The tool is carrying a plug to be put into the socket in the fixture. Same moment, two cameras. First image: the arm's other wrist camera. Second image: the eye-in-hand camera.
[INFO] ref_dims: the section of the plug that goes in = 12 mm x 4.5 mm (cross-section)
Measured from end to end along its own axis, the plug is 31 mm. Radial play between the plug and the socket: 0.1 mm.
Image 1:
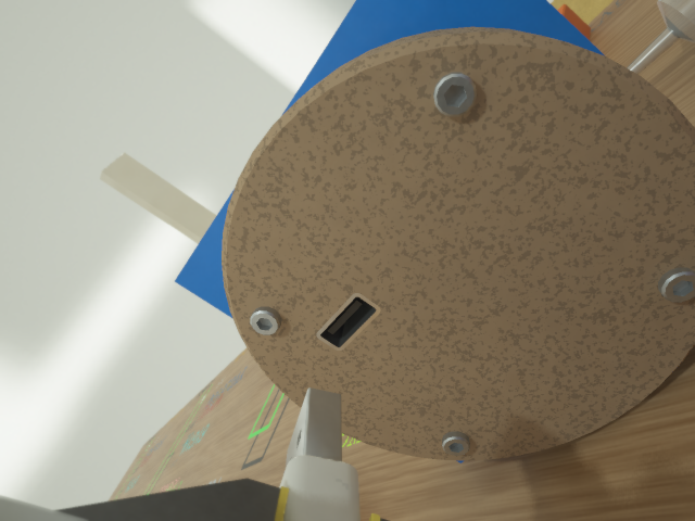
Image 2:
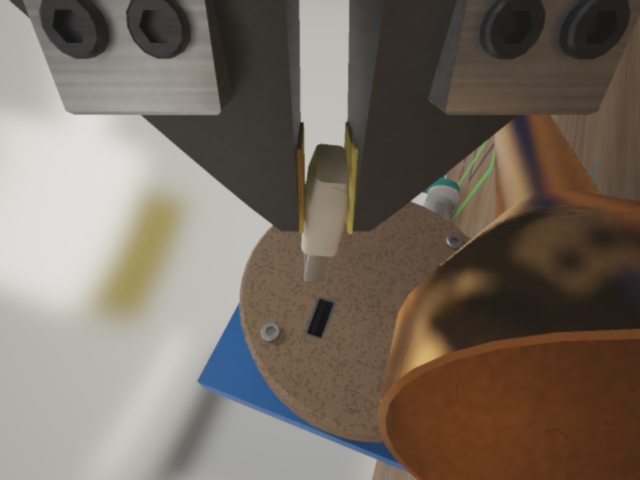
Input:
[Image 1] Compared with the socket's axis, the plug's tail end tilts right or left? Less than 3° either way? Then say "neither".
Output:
right
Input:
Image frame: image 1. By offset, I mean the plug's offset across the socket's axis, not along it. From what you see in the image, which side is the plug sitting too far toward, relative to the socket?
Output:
The left
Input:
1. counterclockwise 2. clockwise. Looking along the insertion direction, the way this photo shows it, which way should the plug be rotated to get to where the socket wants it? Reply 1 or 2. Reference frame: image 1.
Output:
2
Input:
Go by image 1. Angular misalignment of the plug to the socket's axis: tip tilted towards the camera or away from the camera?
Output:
away
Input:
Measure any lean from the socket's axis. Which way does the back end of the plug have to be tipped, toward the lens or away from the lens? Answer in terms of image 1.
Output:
Away from the lens
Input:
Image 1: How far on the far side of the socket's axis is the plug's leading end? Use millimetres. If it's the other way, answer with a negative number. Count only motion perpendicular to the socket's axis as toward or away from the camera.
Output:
-3.3
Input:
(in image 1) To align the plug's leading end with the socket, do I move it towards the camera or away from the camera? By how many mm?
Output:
3.3 mm away
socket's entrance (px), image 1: (347, 322)
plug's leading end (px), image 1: (313, 422)
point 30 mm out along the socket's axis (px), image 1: (320, 456)
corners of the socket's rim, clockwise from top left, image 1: (357, 295), (377, 309), (339, 348), (319, 335)
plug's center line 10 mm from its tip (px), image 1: (309, 487)
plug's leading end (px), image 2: (312, 262)
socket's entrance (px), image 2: (320, 317)
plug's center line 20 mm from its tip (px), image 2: (323, 204)
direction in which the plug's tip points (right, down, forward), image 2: [-0.13, 0.66, 0.74]
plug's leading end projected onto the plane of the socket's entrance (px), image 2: (313, 308)
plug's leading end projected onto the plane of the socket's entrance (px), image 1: (340, 306)
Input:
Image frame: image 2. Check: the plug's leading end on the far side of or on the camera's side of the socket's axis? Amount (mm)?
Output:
3.1 mm to the far side
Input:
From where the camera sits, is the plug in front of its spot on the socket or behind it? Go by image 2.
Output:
behind
